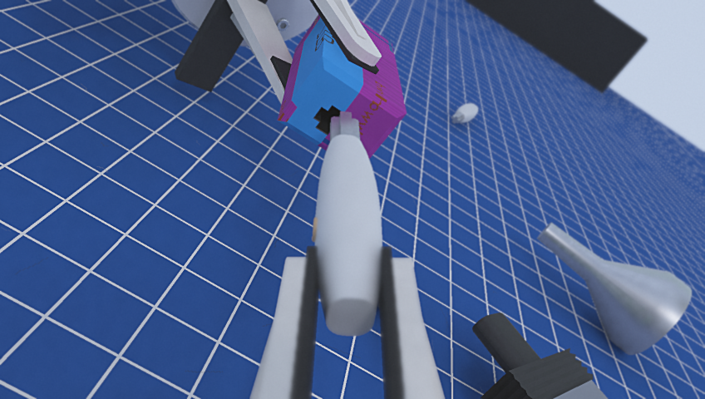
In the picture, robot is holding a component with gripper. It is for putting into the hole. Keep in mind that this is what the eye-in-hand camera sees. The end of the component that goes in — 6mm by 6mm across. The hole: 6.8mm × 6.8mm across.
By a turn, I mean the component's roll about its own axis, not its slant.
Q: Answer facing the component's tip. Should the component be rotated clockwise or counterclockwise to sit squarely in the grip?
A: clockwise
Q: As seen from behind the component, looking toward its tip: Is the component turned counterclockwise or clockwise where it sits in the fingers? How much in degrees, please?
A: 6.7° clockwise
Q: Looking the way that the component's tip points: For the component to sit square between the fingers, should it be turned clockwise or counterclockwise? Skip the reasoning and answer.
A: counterclockwise
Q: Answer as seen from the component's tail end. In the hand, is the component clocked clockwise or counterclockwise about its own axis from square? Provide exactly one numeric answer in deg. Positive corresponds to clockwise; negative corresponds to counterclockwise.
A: 6.7
